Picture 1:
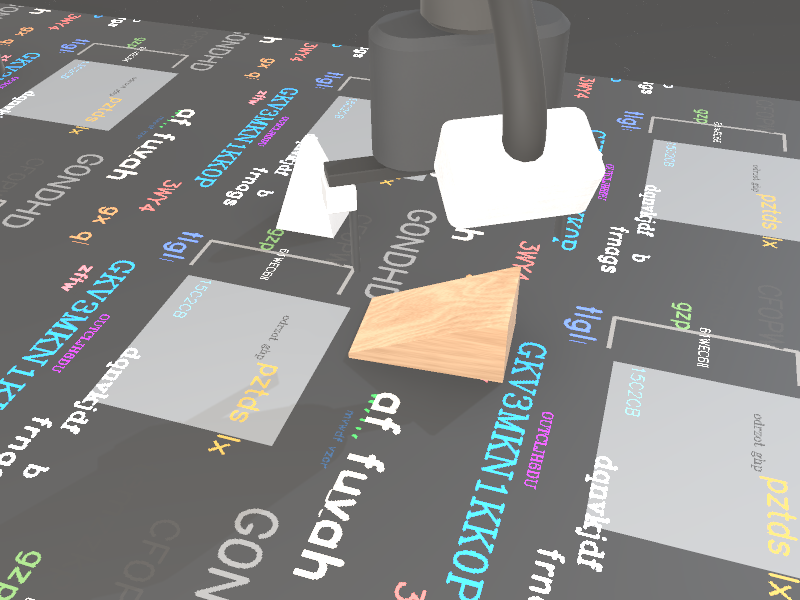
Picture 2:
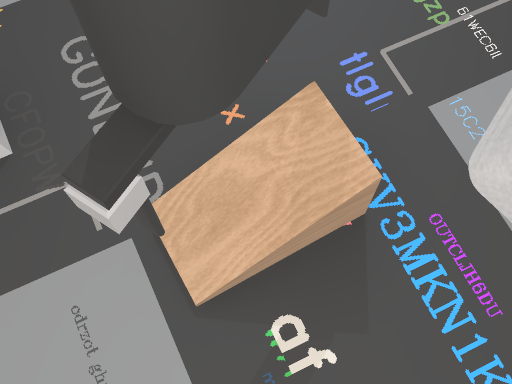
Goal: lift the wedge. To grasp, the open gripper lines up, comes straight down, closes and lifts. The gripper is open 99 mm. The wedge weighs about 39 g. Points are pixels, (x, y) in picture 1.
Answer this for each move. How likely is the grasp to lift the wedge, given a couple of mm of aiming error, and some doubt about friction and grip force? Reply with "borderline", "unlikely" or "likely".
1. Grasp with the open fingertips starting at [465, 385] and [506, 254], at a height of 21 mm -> likely
